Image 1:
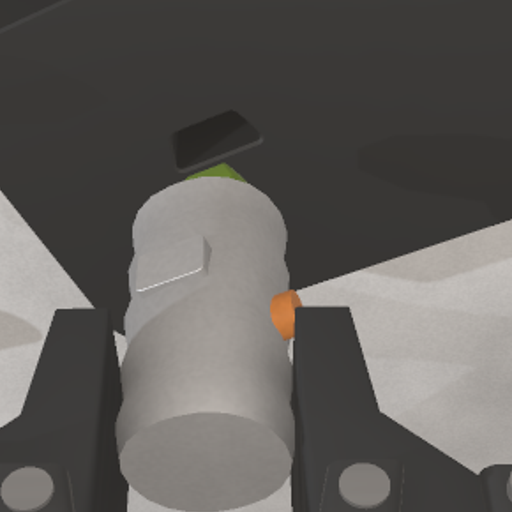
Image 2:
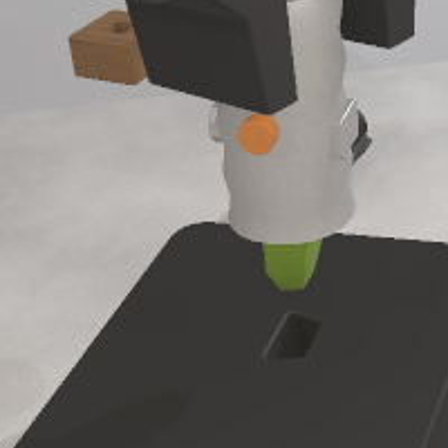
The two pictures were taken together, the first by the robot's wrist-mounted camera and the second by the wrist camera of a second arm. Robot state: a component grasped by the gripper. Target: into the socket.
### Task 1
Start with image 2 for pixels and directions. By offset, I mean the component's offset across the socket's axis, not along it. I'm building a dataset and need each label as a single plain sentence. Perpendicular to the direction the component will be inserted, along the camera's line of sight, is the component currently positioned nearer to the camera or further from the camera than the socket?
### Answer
It is positioned nearer to the camera.
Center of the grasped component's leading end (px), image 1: [210, 179]
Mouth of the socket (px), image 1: [211, 140]
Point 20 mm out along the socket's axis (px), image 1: [209, 229]
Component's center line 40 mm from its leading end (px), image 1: [207, 401]
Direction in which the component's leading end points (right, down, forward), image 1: [-0.02, -0.79, 0.61]
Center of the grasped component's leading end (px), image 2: [298, 277]
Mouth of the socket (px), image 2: [294, 335]
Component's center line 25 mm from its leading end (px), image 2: [285, 136]
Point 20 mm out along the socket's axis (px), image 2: [284, 231]
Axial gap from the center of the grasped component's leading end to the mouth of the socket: 12 mm
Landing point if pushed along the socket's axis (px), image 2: [304, 340]
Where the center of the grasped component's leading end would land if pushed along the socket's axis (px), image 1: [211, 126]
